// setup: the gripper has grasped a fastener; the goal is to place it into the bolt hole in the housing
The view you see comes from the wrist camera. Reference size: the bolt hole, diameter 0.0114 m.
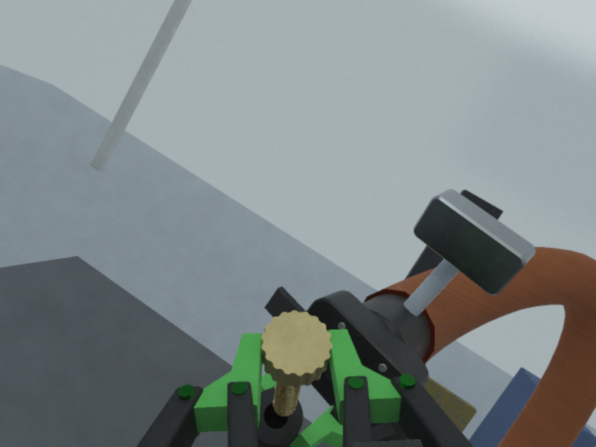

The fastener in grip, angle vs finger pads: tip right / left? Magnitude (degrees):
left, 6 degrees
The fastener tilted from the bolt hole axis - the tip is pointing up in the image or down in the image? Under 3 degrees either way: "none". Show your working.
Tip at [284, 404]
50 mm back along its center line: [296, 345]
If it were straight, that would be at [296, 364]
The difference has a component of 18.7 px up in the image
At about 2.94 px/mm, that's 18.7 / 2.94 = 6.4 mm
Its rear end leans asin(6.4 / 50) = 7° that way, so its tip points down in the image
Final answer: down
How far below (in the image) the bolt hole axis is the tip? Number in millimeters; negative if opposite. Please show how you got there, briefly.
Tip at [284, 404], bolt hole at [276, 415]
Gap along the axis ≈ 17.2 mm
Pushed straight in, it lands at [281, 415]
Its miss has a component of 0.4 px up in the image
Scale that way ≈ 2.36 px/mm
Offset = 0.4 / 2.36 = 0.2 mm
Final answer: -0.2
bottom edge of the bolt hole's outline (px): [275, 429]
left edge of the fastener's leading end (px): [273, 404]
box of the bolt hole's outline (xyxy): [263, 402, 288, 429]
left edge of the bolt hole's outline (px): [263, 415]
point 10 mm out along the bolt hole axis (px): [277, 409]
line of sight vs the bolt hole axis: 13 degrees
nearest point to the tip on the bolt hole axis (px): [278, 405]
